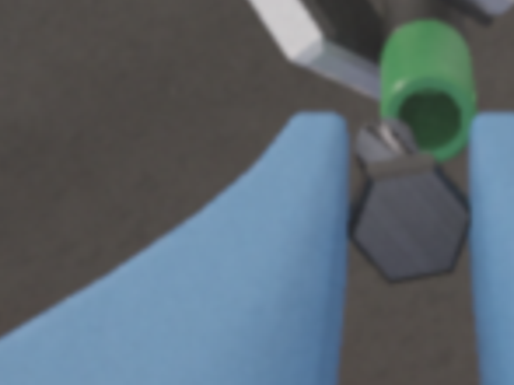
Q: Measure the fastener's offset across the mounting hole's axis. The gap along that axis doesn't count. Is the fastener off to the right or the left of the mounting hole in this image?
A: The left
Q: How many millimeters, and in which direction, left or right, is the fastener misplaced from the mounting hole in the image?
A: 4 mm, left
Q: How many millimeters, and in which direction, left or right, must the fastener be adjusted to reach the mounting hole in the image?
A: 4 mm, right
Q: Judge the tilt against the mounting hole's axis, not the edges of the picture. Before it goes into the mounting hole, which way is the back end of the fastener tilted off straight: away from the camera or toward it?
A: The back end is tilted 7.3° toward the camera.
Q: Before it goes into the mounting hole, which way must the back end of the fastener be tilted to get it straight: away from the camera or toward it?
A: The back end must be tilted 7.3° away from the camera.
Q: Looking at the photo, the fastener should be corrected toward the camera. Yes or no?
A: No
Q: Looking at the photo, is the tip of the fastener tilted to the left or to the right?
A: To the left.
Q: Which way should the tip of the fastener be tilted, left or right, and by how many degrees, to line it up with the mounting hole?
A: Right, 4.3 degrees
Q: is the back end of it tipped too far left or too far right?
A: right
